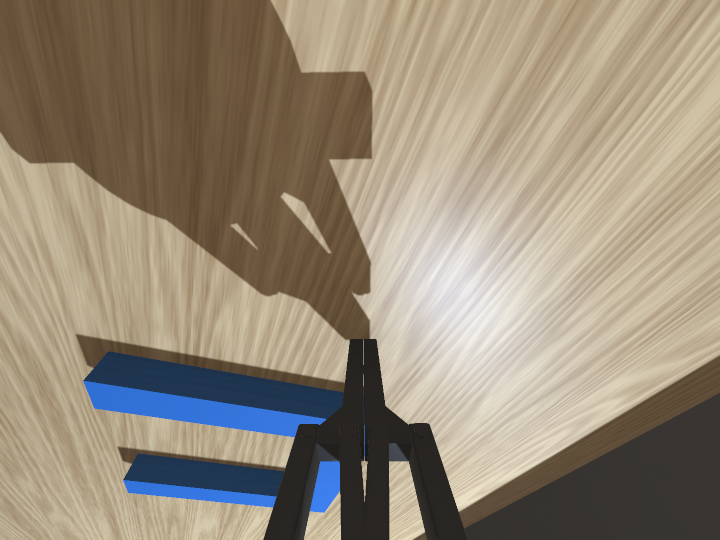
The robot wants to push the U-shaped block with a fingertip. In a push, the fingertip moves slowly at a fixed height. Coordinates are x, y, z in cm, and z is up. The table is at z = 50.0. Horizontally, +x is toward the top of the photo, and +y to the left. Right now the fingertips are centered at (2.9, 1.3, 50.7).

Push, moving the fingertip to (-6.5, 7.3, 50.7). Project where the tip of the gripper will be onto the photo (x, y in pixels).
(275, 439)

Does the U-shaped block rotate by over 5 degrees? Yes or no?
No

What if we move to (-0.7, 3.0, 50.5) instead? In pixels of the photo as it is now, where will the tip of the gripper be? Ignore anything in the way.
(333, 387)

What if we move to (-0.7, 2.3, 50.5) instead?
(345, 388)
